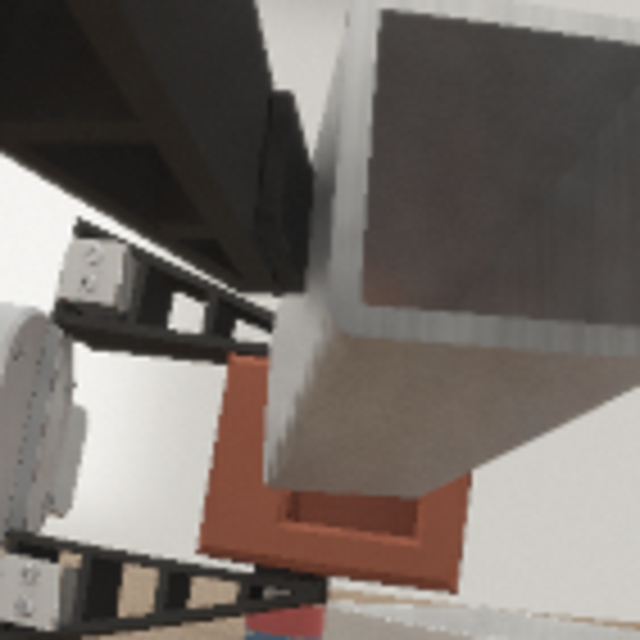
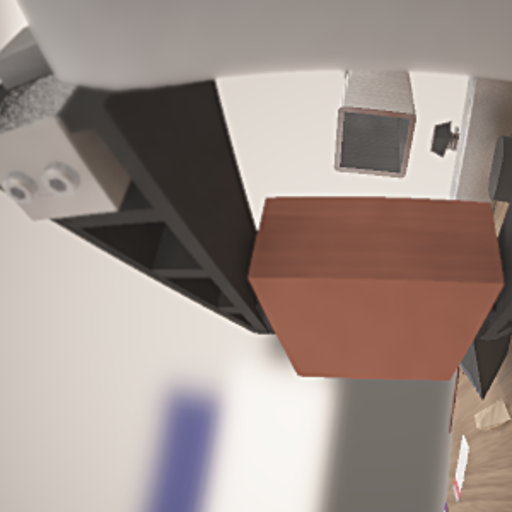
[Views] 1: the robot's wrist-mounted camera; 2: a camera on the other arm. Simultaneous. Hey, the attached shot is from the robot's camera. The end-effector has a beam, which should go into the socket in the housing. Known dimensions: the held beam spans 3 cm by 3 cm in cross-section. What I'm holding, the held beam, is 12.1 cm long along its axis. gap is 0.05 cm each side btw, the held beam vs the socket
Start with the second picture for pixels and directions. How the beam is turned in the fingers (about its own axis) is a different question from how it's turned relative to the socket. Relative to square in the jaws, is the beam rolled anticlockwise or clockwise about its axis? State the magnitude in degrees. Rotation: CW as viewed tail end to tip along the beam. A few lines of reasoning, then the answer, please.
Across its tip, its midline runs from (335, 139) to (411, 148)
Square in the fingers, that would run from (335, 139) to (411, 148)
So it's rolled about 0°
Answer: 0 degrees
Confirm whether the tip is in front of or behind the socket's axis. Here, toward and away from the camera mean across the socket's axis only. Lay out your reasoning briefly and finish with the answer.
Tip at (373, 143), socket at (370, 274)
Gap along the axis ≈ 65.1 mm
Pushed straight in, it lands at (368, 283)
Its miss has a component of 9.5 px away from the viewer
Scale that way ≈ 1.72 px/mm
Offset = 9.5 / 1.72 = 5.5 mm
Answer: Behind
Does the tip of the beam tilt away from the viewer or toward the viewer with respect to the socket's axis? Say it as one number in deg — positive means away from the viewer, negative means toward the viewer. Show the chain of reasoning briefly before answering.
Tip at (373, 143)
50 mm back along its center line: (376, 99)
If it were straight, that would be at (376, 78)
The difference has a component of 19.1 px away from the viewer
At about 1.65 px/mm, that's 19.1 / 1.65 = 11.6 mm
Its tail end leans asin(11.6 / 50) = 13° that way, so its tip points toward the viewer
Answer: -13
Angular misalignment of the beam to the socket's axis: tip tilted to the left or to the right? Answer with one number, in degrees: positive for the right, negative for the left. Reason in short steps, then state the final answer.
Tip at (373, 143)
50 mm back along its center line: (376, 99)
If it were straight, that would be at (376, 78)
The difference has a component of 0.5 px to the right
At about 2.07 px/mm, that's 0.5 / 2.07 = 0.2 mm
Its tail end leans asin(0.2 / 50) = 0° that way
Answer: 0
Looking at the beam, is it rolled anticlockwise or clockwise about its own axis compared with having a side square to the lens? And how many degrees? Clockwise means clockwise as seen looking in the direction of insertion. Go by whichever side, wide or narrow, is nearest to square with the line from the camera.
Anticlockwise, 4 degrees
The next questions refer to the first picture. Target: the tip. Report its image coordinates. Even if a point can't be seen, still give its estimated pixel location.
(349, 412)
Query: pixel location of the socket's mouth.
(357, 465)
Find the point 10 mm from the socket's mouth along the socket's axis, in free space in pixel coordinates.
(353, 458)
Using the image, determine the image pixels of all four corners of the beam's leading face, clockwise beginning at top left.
(272, 325), (433, 338), (427, 498), (261, 487)
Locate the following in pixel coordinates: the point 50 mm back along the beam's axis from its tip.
(390, 354)
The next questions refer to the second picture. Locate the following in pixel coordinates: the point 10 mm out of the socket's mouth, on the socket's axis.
(371, 246)
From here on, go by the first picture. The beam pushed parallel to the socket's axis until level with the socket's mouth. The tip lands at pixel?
(380, 465)
